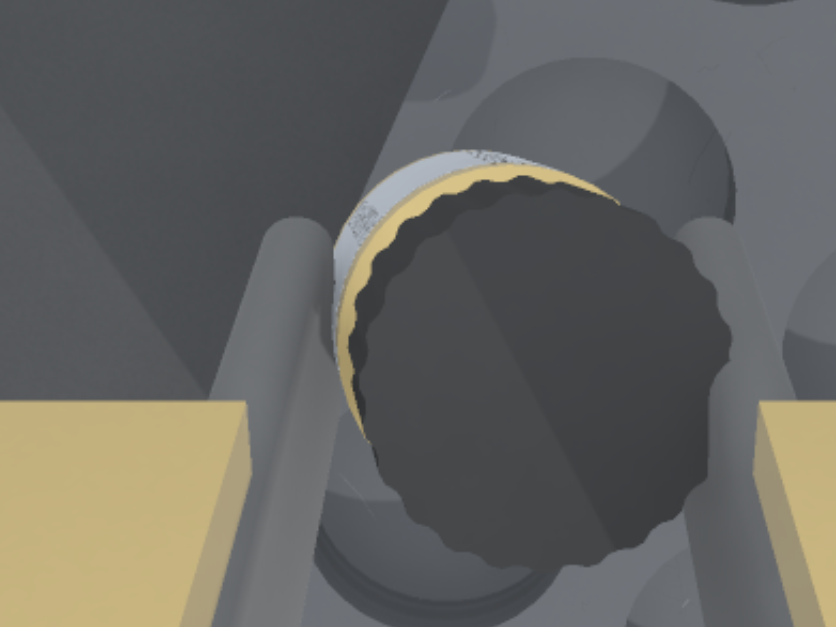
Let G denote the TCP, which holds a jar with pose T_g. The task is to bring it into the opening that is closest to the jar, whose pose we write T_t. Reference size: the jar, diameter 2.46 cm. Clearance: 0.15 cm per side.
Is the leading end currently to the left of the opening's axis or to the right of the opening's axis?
Left

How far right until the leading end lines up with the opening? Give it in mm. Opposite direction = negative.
+10.3

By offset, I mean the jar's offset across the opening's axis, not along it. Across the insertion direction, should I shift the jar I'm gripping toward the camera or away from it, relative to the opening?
I should shift it toward the camera.

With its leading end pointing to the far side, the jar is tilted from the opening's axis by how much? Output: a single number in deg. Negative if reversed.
+13

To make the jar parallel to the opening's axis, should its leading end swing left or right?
Right
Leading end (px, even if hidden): (466, 289)
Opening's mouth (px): (588, 201)
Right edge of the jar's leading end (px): (580, 296)
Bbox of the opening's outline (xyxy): [442, 57, 735, 338]
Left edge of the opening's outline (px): (443, 187)
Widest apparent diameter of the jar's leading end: 236 px
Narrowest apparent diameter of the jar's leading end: 229 px
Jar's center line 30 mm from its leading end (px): (528, 356)
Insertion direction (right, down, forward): [0.05, -0.22, 0.98]
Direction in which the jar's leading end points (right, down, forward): [-0.16, -0.01, 0.99]
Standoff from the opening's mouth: 10.8 mm
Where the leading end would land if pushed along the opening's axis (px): (474, 248)
